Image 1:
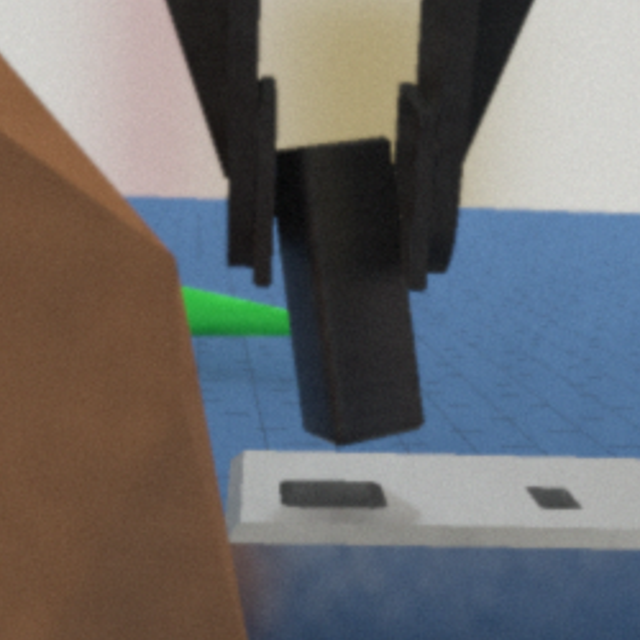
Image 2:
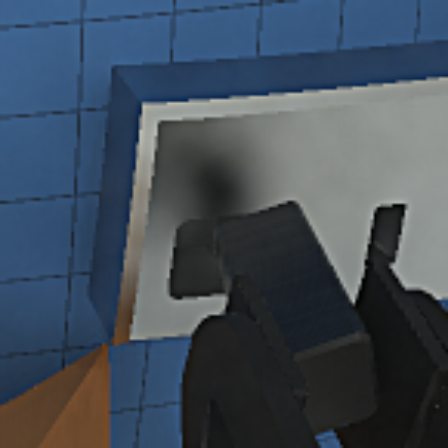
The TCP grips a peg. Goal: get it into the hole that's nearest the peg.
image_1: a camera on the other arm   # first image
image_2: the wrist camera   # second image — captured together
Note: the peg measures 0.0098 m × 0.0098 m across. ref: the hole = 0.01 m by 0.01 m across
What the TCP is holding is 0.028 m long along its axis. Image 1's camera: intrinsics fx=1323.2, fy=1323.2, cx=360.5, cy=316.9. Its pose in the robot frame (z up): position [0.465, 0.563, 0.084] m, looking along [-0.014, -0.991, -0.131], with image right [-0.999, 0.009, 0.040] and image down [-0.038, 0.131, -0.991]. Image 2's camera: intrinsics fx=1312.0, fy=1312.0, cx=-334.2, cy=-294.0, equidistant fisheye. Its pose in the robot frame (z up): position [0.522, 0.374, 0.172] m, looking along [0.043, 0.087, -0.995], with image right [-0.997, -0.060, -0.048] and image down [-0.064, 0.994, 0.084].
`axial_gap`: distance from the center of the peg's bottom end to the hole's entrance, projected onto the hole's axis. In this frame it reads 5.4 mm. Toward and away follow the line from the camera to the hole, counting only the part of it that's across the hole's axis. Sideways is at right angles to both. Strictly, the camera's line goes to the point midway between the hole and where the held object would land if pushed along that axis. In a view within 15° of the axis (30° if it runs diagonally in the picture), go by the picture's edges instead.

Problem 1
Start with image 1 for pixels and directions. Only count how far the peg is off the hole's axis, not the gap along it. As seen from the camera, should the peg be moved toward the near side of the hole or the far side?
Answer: near

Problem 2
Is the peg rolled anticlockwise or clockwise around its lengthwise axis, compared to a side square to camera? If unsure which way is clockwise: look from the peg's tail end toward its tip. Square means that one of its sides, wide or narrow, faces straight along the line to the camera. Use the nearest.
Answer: Anticlockwise

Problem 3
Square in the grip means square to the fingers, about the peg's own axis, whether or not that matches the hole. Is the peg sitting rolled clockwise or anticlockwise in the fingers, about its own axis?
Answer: Anticlockwise

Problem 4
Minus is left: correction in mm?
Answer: -3 mm

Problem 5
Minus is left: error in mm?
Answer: 3 mm

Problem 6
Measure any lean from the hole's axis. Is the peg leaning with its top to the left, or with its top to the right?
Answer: Top to the left

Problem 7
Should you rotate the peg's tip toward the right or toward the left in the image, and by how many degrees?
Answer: Toward the left, 9°

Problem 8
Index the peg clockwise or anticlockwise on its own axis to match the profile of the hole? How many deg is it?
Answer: Clockwise, 19°
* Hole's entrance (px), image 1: [332, 493]
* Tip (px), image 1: [363, 431]
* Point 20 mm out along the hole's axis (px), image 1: [340, 285]
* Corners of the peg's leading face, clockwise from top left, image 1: [306, 433], [385, 416], [423, 429], [339, 447]
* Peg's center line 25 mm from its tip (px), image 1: [331, 175]
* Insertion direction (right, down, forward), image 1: [-0.04, 0.99, 0.13]
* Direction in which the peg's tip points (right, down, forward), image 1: [0.12, 0.98, 0.13]
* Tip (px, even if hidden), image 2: [262, 248]
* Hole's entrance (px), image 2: [214, 257]
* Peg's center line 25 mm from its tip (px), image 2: [316, 374]
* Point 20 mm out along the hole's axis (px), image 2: [280, 351]
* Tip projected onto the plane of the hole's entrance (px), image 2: [244, 226]
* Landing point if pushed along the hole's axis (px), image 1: [361, 484]
